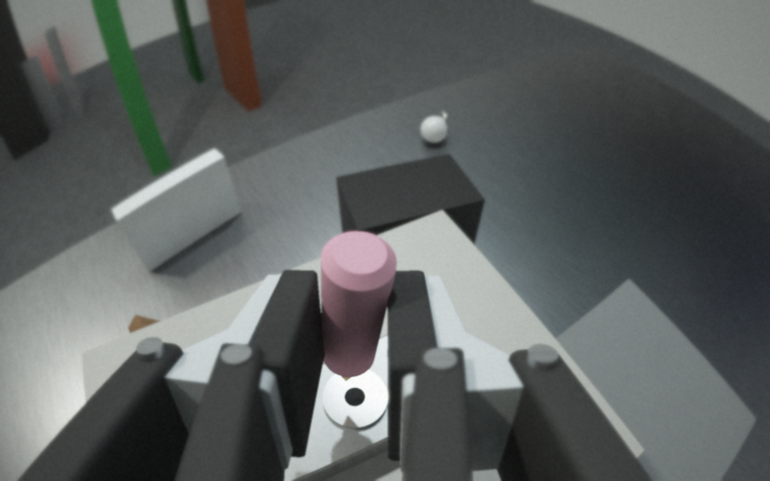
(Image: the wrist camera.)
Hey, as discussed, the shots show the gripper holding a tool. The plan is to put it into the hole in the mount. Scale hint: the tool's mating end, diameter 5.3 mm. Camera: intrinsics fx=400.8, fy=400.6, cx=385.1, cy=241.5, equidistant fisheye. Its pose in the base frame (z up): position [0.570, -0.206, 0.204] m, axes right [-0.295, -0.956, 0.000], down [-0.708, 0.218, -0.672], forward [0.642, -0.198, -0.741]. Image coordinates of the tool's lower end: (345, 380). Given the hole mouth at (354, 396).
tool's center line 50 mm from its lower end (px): (356, 278)
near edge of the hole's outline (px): (357, 406)
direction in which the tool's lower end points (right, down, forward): [-0.12, 0.66, 0.74]
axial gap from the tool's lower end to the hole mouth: 12.7 mm
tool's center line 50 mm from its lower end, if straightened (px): (323, 275)
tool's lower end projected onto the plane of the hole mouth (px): (349, 395)
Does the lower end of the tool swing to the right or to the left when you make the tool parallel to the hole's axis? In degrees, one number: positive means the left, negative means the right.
-7
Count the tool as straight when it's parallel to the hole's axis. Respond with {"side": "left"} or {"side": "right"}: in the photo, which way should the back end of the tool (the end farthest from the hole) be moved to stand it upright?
{"side": "left"}
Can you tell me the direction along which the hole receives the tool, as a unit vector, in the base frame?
[0.00, 0.00, -1.00]
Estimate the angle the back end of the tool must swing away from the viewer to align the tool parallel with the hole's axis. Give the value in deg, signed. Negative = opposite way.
+2
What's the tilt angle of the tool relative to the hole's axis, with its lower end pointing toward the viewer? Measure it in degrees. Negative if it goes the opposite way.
-2
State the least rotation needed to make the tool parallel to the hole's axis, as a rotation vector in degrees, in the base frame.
[-7, 2, 0]
